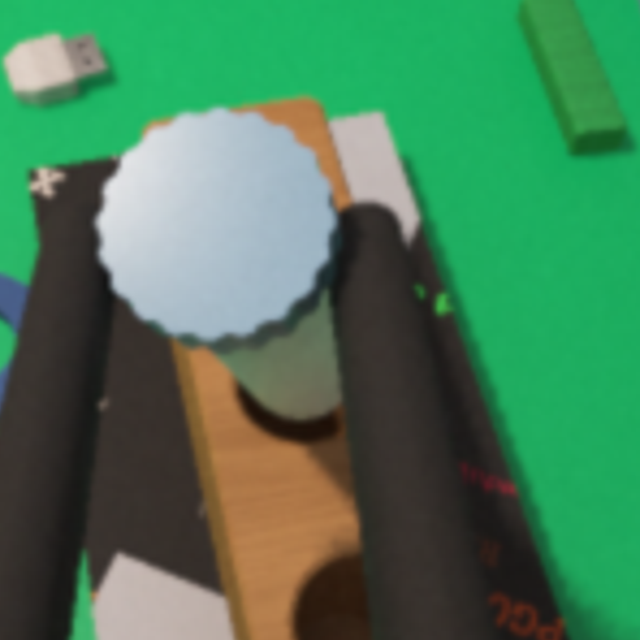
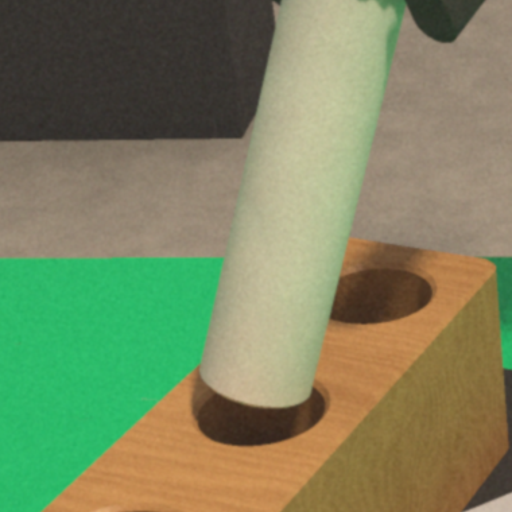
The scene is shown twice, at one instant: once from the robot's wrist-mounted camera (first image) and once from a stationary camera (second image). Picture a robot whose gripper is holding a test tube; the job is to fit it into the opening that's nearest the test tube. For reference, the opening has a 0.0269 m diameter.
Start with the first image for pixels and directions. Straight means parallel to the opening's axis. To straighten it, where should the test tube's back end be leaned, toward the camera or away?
It should be leaned away from the camera.

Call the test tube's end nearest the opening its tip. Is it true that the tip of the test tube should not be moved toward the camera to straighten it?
No

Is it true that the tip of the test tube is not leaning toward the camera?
Yes

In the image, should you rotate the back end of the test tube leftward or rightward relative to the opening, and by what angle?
Rightward, 7°

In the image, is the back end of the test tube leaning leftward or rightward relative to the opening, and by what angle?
Leftward, 7°

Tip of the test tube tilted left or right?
Right

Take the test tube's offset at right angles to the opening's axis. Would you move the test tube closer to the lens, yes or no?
Yes
